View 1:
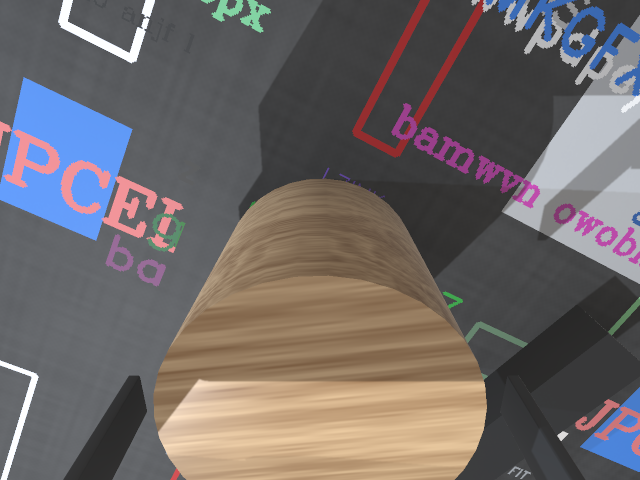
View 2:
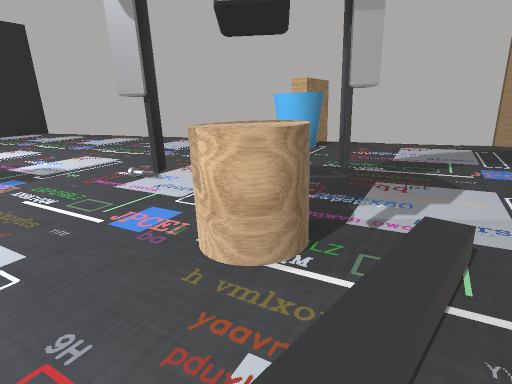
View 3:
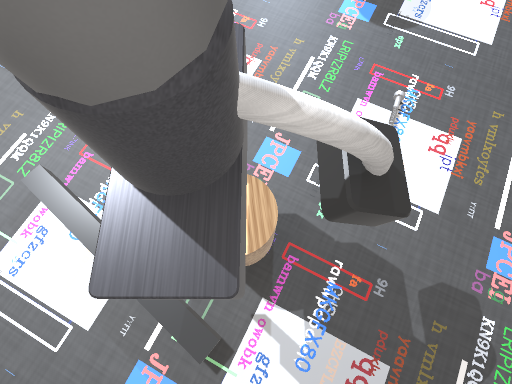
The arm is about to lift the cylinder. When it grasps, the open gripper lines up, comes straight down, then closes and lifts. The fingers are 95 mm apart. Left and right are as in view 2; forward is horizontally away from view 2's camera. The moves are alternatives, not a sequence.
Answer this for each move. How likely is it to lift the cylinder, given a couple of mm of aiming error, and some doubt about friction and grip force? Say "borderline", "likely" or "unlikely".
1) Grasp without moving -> likely
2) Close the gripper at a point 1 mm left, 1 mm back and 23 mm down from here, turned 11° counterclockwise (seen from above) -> likely
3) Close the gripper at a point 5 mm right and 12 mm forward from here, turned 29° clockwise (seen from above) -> likely
